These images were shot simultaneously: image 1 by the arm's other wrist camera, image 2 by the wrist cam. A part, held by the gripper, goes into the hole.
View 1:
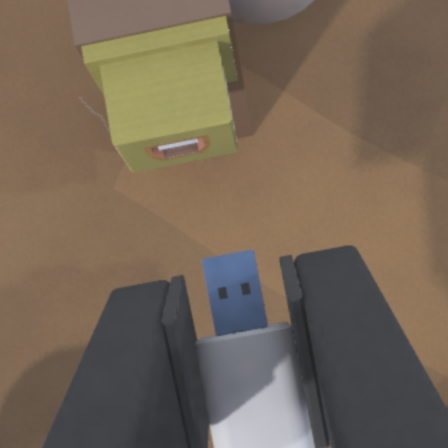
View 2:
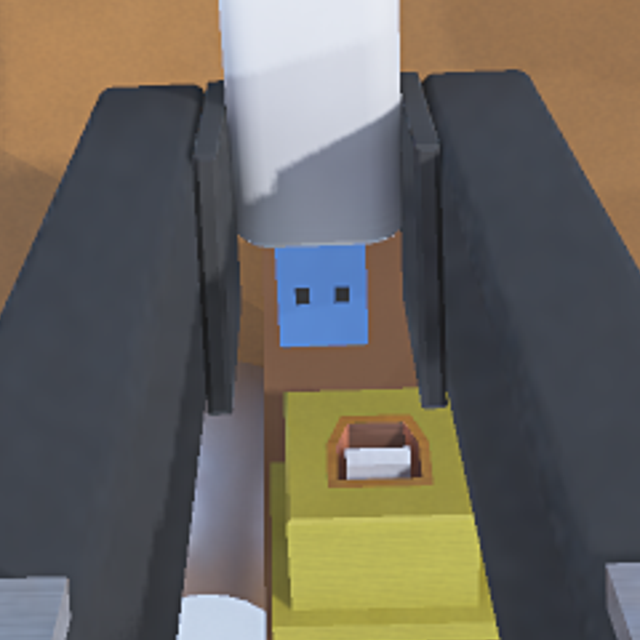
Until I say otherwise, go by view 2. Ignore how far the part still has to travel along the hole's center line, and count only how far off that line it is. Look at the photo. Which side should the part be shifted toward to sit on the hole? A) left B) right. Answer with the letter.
B
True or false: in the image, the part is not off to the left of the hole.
False
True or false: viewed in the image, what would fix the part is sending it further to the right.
True
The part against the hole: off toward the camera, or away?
toward the camera
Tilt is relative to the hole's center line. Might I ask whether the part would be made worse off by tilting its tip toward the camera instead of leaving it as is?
Yes
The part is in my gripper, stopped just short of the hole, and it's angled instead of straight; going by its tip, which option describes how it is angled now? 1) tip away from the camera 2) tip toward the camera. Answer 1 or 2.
2
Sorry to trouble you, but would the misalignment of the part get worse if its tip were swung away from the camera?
No
